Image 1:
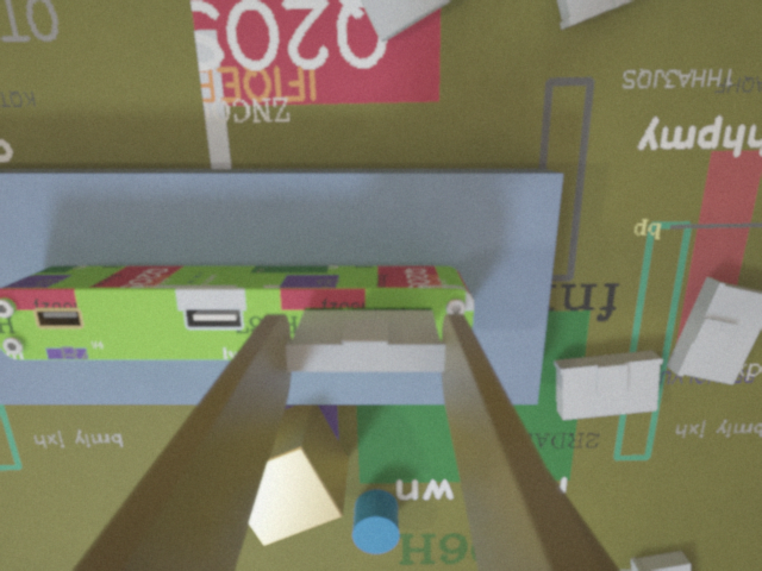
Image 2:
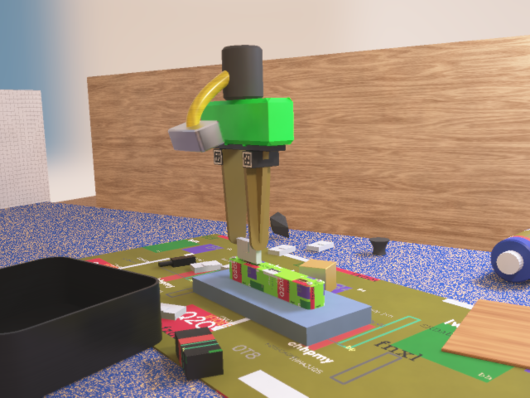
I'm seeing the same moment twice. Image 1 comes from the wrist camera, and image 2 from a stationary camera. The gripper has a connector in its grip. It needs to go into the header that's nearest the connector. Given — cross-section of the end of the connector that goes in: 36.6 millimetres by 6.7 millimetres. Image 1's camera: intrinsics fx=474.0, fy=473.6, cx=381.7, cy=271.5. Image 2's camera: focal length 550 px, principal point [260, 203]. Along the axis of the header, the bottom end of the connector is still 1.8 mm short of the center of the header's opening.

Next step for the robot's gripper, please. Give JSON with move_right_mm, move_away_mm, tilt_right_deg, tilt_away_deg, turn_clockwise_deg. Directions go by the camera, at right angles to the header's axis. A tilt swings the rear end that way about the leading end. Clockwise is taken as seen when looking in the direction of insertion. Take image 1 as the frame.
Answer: {"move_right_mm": 0.0, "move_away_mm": 0.0, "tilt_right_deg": 0, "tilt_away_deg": 0, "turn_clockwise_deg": 0}
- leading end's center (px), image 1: [368, 321]
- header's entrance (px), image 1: [368, 318]
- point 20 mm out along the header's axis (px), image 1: [366, 349]
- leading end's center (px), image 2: [249, 260]
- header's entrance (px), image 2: [249, 262]
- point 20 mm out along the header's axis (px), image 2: [248, 244]
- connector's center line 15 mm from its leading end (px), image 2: [248, 247]
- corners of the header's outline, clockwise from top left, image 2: [237, 259], [242, 258], [261, 264], [256, 266]
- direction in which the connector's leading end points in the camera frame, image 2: [0.03, 0.99, 0.16]
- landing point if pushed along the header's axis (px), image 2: [249, 262]
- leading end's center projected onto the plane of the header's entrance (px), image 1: [368, 318]
